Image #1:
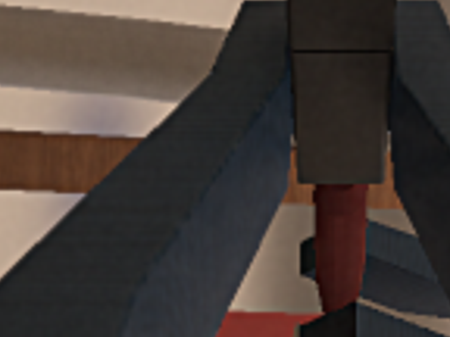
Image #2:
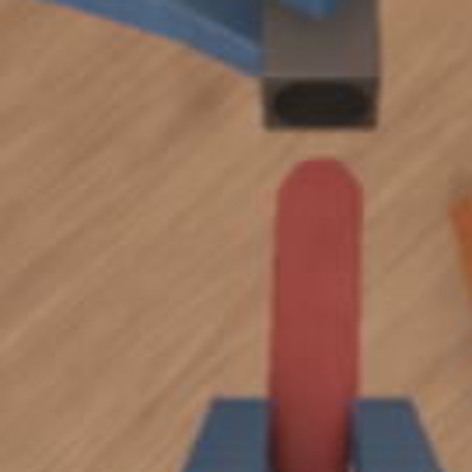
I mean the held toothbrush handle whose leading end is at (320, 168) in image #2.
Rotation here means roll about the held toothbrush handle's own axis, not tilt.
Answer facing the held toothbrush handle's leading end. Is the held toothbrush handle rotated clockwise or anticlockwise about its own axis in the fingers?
clockwise
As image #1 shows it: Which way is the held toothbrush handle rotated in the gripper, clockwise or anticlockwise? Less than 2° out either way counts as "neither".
clockwise
